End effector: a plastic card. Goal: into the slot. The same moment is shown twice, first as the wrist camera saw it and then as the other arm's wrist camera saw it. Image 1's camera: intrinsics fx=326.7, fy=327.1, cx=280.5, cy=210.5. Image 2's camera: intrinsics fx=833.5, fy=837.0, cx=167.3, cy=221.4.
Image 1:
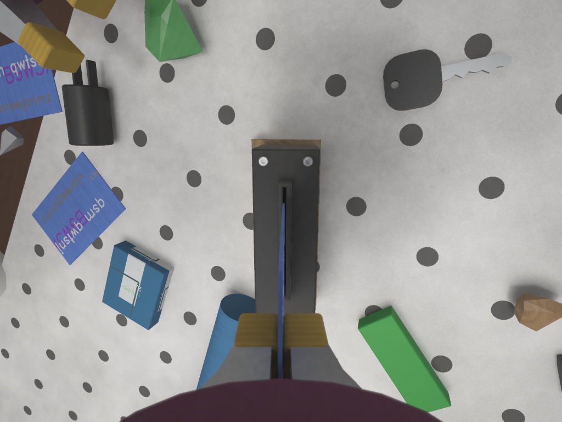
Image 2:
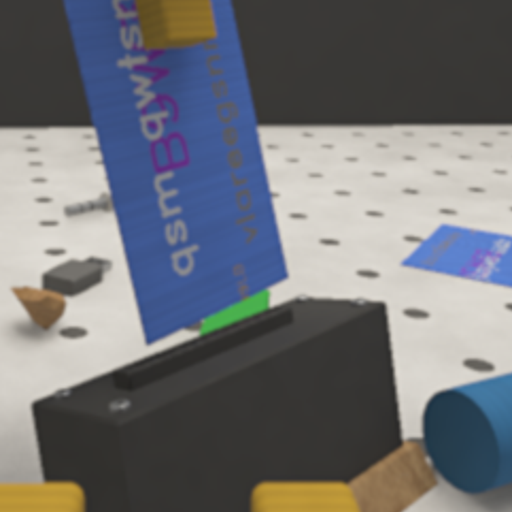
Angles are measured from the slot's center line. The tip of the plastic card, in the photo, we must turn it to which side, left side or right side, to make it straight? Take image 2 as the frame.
left
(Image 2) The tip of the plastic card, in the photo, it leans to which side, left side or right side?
right
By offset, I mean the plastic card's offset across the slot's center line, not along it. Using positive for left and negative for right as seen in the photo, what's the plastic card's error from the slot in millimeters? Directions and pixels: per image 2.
-5 mm
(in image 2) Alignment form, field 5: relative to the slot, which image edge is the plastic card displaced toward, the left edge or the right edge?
Right edge
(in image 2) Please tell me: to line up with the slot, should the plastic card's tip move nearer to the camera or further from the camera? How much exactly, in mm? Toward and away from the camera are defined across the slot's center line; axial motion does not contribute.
nearer, 4 mm
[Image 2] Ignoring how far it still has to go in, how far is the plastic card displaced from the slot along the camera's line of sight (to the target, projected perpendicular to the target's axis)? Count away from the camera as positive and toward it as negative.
+4 mm
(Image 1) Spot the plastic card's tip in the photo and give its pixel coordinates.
(283, 260)
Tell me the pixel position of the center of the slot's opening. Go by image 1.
(284, 244)
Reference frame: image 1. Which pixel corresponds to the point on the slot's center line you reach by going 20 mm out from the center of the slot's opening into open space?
(282, 260)
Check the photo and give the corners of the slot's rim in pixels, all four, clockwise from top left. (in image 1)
(282, 189), (286, 189), (285, 294), (282, 294)
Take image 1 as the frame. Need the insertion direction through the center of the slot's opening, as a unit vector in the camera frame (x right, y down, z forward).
[0.06, -0.24, 0.97]
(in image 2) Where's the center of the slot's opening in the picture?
(209, 335)
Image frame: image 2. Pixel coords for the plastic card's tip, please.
(223, 309)
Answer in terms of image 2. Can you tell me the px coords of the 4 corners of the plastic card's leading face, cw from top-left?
(150, 344), (283, 280), (286, 280), (152, 344)
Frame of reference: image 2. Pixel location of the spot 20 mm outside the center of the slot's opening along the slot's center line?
(198, 256)
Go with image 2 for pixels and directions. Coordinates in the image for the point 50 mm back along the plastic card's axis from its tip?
(180, 116)
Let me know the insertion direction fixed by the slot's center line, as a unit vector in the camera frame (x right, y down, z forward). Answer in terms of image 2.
[0.15, 0.98, 0.11]
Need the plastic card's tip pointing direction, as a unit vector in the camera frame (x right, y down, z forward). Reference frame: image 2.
[0.22, 0.97, 0.12]
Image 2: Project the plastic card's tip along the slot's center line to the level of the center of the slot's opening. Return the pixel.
(226, 328)
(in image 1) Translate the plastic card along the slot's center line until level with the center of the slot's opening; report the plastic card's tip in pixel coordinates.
(283, 256)
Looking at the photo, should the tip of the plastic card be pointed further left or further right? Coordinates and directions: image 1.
It should be pointed further right.
